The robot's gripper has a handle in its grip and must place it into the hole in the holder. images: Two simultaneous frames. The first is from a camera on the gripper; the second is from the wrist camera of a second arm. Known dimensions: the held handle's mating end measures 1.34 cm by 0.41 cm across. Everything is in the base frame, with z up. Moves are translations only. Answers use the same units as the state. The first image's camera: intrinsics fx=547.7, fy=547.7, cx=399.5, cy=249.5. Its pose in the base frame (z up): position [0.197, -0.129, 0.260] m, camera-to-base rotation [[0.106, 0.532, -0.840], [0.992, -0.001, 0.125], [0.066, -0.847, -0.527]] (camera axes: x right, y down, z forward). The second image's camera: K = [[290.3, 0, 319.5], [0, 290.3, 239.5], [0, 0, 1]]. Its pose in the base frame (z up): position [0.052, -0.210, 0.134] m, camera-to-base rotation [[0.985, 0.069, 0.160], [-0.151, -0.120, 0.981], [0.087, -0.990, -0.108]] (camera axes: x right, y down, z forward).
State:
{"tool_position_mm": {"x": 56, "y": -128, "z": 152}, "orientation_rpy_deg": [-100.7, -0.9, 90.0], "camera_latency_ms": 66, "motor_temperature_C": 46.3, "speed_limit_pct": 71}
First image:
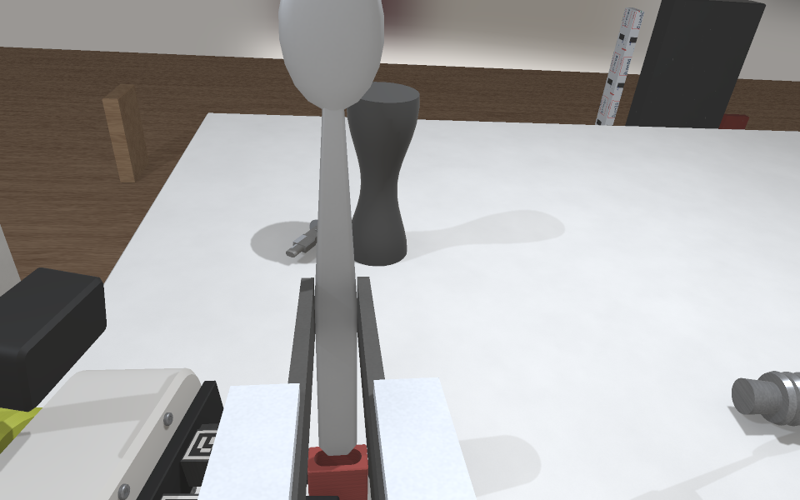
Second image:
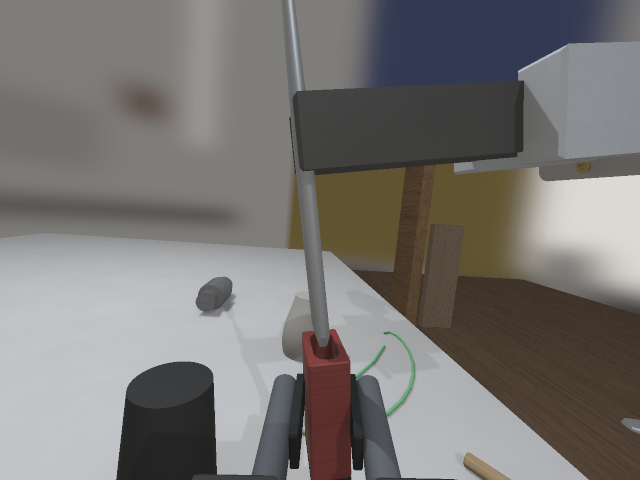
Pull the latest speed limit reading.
71%
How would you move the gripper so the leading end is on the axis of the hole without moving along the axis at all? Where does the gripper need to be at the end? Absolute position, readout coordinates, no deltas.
{"x": 57, "y": -128, "z": 152}
